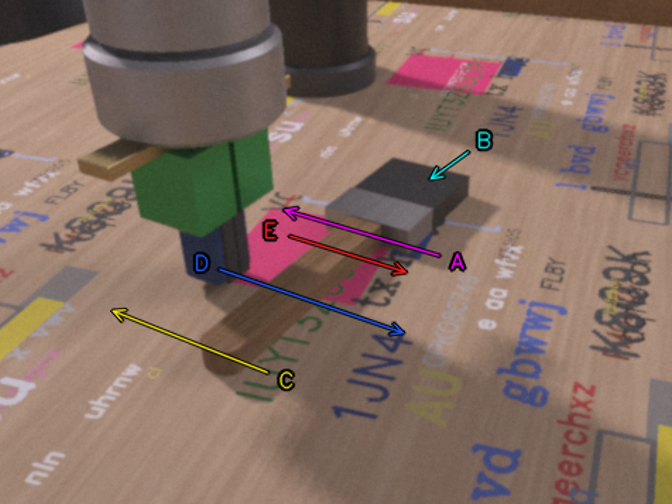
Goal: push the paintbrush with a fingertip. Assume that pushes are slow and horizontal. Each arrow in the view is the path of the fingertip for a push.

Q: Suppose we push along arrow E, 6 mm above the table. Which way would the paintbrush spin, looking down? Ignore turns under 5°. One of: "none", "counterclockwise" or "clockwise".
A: counterclockwise
